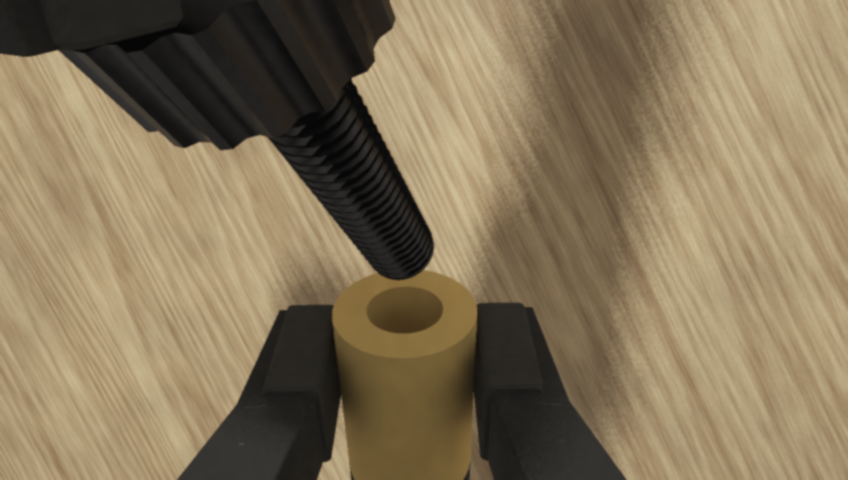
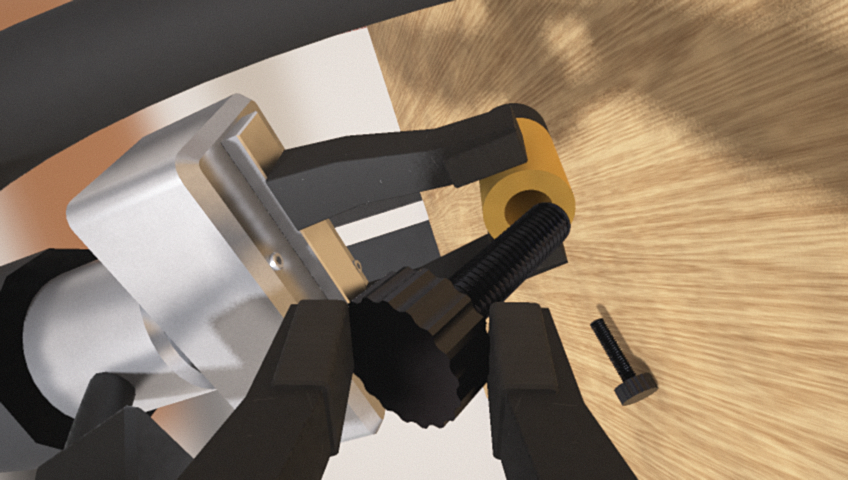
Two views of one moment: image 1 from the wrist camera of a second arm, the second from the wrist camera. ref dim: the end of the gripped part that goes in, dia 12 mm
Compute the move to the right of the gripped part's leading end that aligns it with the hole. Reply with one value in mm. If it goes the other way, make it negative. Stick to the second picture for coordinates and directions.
-5

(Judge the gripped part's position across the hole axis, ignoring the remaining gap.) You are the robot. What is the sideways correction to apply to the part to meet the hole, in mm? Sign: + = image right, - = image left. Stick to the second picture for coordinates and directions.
-5 mm

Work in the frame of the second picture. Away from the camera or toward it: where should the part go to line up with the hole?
Away from it

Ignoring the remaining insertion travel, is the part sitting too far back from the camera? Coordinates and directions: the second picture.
No.

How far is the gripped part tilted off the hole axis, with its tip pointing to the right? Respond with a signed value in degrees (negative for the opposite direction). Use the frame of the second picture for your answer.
33
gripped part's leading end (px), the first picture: [402, 250]
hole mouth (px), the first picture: [404, 308]
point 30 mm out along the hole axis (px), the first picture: [399, 147]
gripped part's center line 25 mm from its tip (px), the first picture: [352, 173]
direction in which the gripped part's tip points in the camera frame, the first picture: [0.24, 0.43, 0.87]
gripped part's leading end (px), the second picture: [550, 221]
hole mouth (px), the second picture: [528, 211]
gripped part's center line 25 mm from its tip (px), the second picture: [501, 267]
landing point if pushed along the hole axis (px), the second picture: [545, 204]
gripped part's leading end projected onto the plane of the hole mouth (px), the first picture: [403, 292]

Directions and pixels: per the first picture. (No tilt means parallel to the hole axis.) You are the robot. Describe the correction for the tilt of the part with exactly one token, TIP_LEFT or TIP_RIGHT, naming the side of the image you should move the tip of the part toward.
TIP_LEFT

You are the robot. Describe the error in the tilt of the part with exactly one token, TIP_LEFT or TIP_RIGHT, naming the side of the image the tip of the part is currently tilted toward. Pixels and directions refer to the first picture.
TIP_RIGHT
